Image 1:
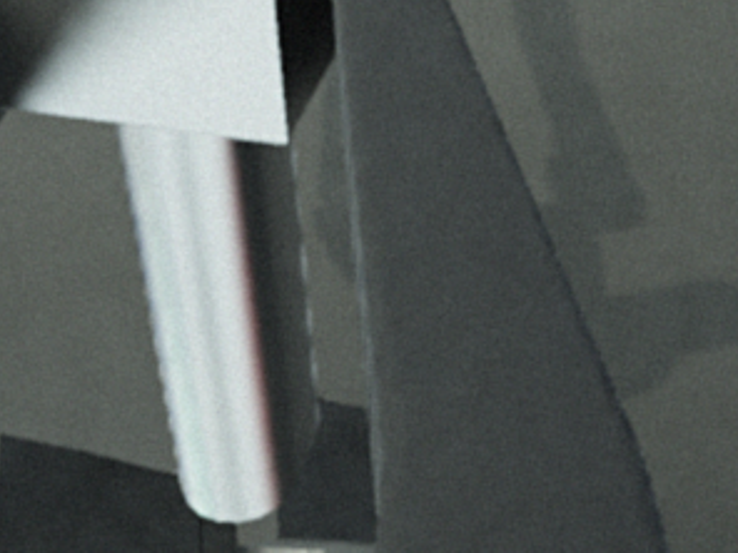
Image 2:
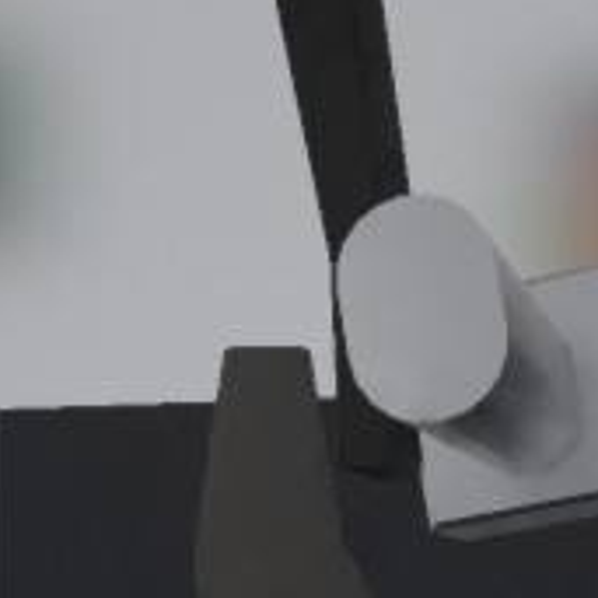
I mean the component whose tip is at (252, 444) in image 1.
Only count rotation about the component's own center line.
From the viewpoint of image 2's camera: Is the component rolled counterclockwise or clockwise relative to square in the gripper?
Counterclockwise
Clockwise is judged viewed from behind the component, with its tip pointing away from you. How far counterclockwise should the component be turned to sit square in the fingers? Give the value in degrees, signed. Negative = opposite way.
11
